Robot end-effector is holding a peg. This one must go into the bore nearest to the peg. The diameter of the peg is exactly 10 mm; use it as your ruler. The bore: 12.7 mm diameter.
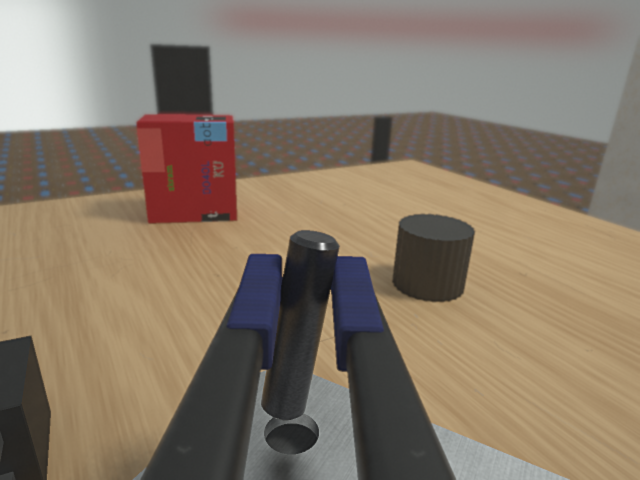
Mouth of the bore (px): [291, 431]
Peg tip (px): [282, 408]
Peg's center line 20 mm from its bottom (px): [298, 327]
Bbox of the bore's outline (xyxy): [264, 411, 318, 454]
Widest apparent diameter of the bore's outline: 55 px
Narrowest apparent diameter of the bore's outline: 43 px
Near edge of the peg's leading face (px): [282, 420]
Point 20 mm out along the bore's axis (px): [292, 361]
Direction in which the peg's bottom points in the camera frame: [-0.18, 0.94, 0.28]
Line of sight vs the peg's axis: 53 degrees
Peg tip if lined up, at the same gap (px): [292, 403]
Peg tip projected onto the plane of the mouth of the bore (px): [282, 436]
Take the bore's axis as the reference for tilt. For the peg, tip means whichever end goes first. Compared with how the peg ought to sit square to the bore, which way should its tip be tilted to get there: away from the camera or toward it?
Away from the camera
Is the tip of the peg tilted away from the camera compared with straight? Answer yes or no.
no
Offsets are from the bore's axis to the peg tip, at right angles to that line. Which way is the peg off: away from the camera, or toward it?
toward
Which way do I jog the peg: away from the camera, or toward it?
away
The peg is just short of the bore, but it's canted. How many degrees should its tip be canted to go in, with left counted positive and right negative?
-9°
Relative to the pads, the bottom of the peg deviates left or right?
Left
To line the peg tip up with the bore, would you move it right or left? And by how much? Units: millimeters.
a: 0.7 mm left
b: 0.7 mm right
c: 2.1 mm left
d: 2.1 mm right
d
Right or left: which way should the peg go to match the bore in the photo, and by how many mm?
Right, 2.1 mm
